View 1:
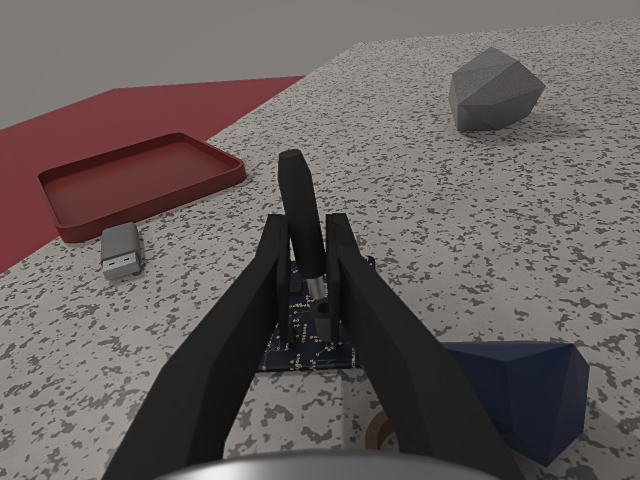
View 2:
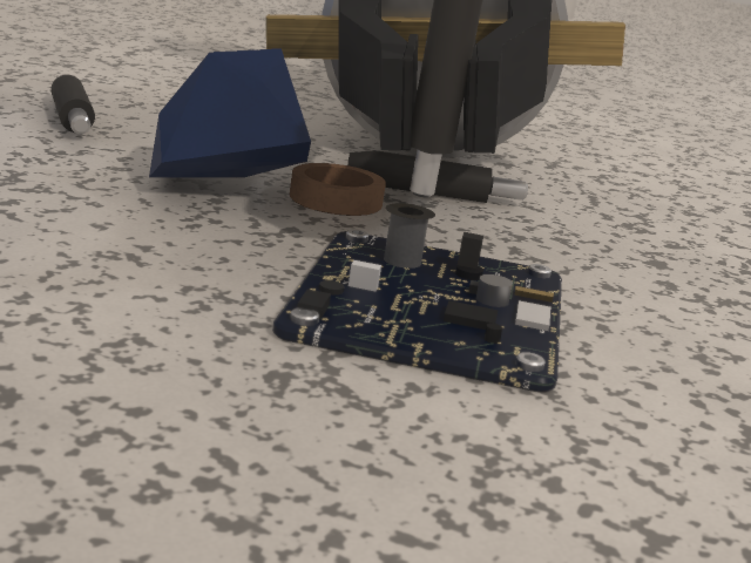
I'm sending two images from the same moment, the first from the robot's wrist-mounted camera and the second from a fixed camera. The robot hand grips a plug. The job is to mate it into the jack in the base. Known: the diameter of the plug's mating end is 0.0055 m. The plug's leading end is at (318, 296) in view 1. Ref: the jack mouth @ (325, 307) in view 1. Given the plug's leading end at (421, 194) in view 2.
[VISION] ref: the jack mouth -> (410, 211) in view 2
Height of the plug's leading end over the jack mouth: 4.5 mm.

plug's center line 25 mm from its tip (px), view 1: (305, 233)
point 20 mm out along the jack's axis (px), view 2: (424, 124)
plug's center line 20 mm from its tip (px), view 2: (438, 106)
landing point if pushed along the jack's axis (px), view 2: (418, 213)
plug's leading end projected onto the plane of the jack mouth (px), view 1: (320, 306)

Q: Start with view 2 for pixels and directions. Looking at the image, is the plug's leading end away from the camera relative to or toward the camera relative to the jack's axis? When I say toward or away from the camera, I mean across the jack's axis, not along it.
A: toward

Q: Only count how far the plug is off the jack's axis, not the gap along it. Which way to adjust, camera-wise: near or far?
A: Far.

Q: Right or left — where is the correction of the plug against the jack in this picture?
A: Left

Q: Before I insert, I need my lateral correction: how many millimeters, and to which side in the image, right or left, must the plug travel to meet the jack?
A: 1.8 mm, left

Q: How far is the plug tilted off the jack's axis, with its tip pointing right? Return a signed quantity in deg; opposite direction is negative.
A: -1.3

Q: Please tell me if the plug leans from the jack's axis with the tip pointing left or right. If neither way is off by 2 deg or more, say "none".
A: none
